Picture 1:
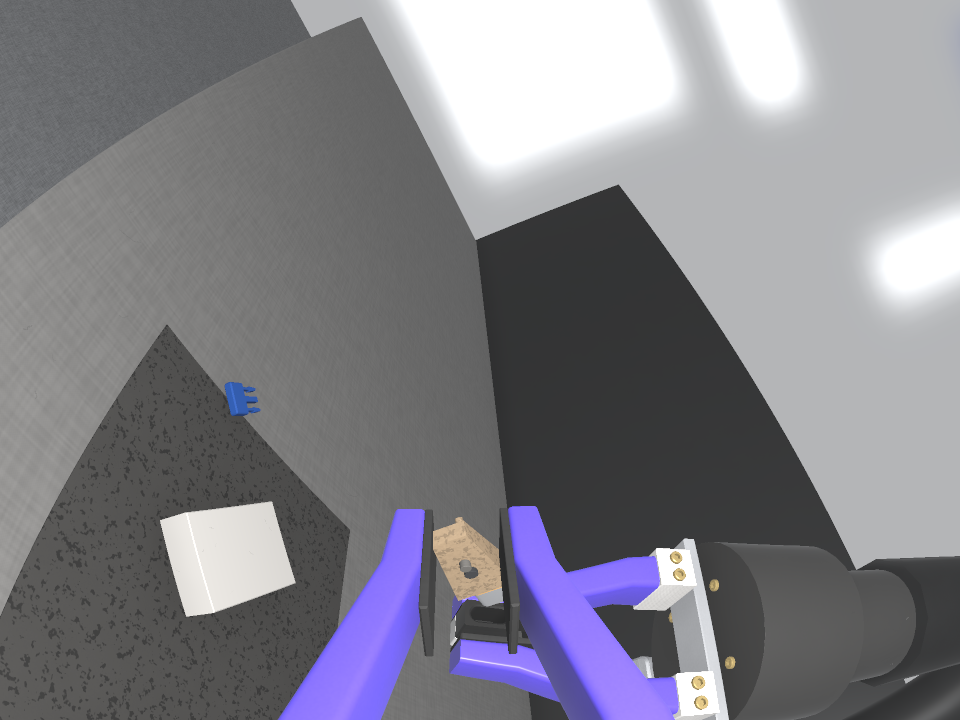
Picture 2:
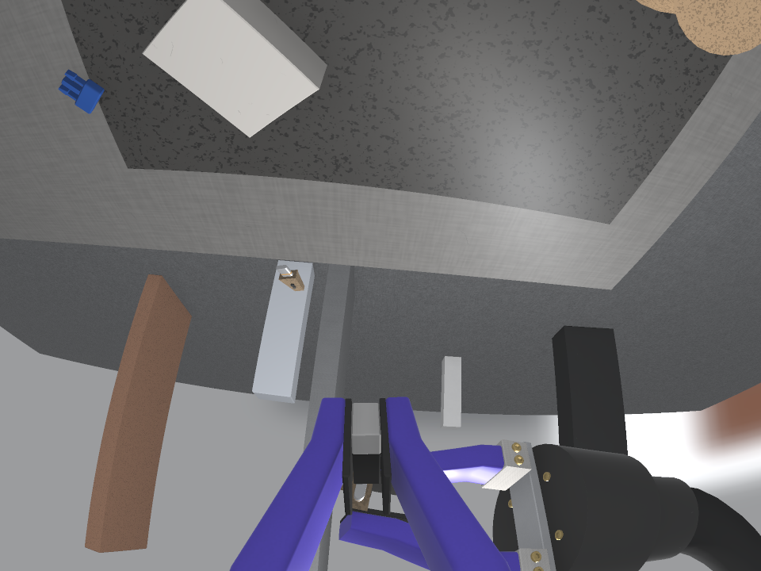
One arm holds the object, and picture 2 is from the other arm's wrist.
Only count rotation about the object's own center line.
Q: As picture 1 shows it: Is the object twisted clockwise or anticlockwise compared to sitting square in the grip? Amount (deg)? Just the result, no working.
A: 7 deg anticlockwise
